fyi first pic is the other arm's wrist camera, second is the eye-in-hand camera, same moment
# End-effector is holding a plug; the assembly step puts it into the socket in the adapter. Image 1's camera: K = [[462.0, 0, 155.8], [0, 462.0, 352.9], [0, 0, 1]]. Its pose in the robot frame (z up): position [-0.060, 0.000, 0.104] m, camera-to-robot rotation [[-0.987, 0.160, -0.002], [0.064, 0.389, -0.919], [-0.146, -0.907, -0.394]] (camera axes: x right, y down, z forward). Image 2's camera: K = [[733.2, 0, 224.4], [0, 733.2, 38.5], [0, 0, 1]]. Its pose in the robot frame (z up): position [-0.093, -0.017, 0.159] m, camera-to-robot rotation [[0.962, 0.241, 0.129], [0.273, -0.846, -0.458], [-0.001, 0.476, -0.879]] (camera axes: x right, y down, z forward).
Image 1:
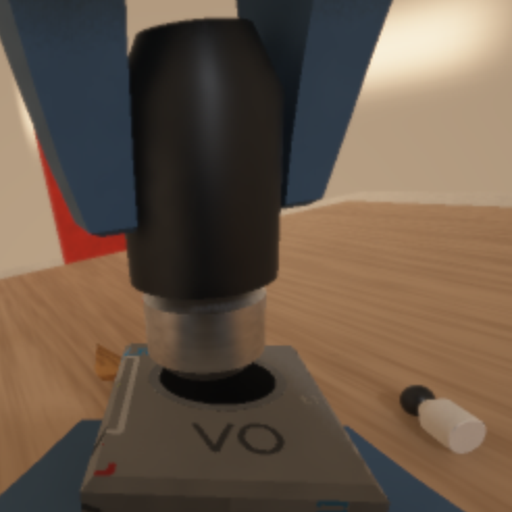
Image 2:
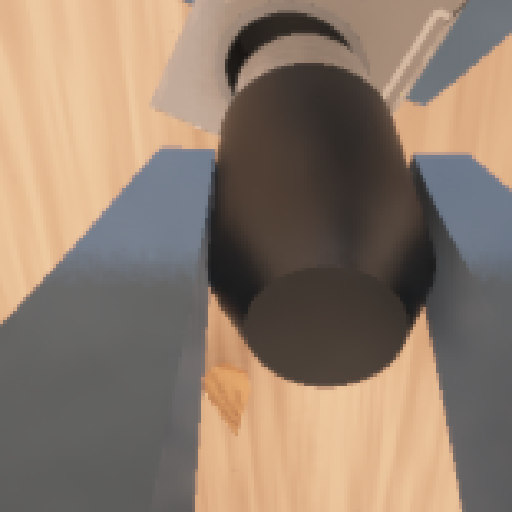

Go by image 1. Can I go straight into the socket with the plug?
No. Swing the plug's rear end 4° right and 5° away from the camera, pivoting on its leading end. Shift the plug 2 mm right. Then push it straight in.
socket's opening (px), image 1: (216, 377)
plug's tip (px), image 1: (205, 360)
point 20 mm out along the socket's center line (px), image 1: (223, 251)
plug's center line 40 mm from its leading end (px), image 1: (194, 63)
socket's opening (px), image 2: (290, 71)
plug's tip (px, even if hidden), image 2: (301, 85)
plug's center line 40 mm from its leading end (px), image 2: (323, 301)
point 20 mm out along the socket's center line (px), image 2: (278, 154)
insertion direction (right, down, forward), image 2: [0.15, -0.45, 0.88]
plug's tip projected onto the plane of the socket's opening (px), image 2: (302, 74)
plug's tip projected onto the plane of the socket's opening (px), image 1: (205, 378)

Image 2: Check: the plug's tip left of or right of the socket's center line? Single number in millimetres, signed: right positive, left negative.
+2

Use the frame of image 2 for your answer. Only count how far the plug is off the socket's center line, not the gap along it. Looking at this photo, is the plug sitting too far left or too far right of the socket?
It's sitting too far right.
